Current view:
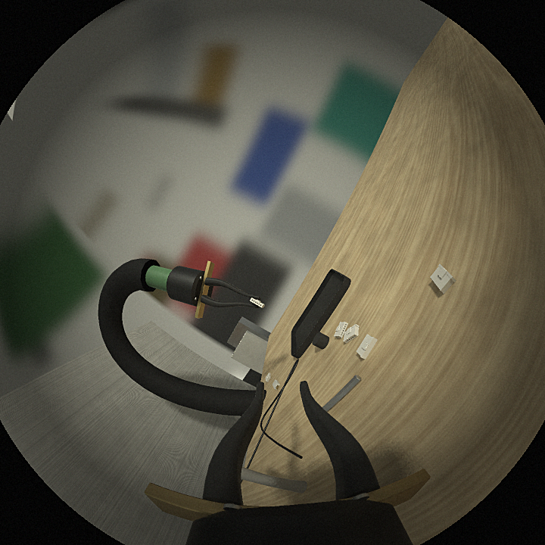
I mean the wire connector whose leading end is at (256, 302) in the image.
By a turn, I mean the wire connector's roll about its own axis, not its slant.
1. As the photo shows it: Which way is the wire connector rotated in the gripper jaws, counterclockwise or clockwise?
clockwise

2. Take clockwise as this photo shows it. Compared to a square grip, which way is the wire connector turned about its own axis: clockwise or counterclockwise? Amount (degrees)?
18° clockwise
